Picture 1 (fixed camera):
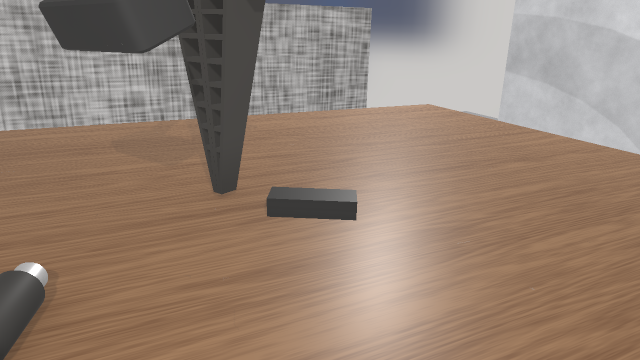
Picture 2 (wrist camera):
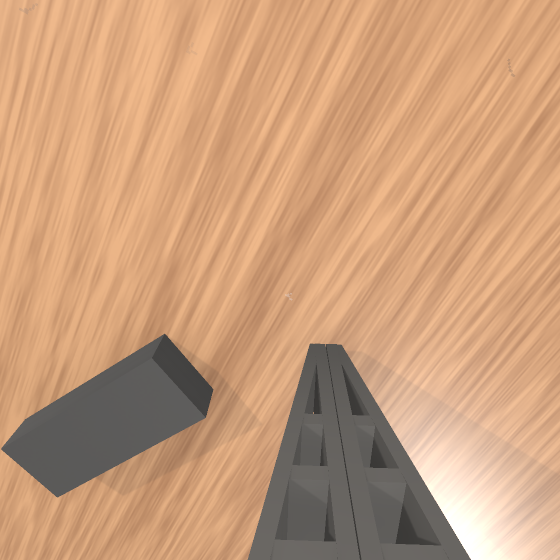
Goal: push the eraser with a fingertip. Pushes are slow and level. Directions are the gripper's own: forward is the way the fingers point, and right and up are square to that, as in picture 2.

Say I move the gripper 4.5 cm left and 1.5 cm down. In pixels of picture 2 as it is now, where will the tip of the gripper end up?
(155, 406)

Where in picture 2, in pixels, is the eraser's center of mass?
(109, 418)

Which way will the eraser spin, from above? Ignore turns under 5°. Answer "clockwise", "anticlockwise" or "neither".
neither
